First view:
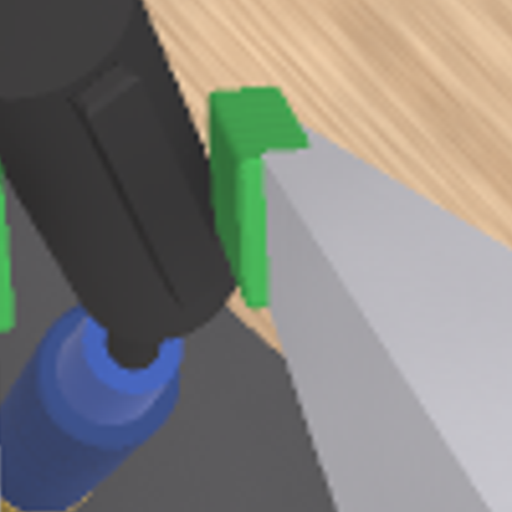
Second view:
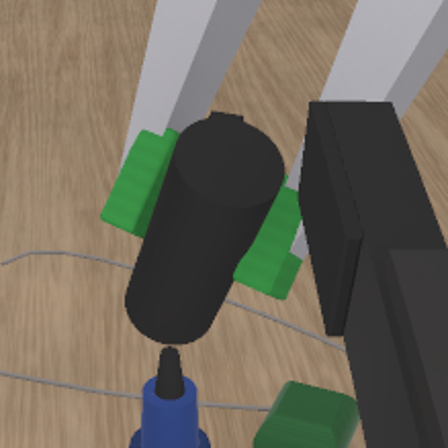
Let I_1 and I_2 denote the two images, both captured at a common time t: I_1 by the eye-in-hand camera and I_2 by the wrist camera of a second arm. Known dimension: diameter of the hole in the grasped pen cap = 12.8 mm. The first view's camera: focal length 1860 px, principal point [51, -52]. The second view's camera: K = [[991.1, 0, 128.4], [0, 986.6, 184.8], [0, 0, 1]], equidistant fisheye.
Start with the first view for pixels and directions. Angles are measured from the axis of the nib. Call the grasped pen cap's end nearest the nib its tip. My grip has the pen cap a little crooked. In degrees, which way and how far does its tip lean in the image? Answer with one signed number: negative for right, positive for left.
-24°

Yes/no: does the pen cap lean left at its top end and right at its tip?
yes

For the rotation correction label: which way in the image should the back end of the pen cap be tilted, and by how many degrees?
Right, 24°

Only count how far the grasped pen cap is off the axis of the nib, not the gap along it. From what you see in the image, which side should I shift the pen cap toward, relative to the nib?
The right

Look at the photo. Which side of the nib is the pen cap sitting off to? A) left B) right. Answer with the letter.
A

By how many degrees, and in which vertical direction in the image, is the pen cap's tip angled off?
12° down

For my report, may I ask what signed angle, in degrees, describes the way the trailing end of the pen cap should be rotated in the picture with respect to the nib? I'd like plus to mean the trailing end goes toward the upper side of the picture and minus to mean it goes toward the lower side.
-12°

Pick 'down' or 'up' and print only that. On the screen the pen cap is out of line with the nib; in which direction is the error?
up
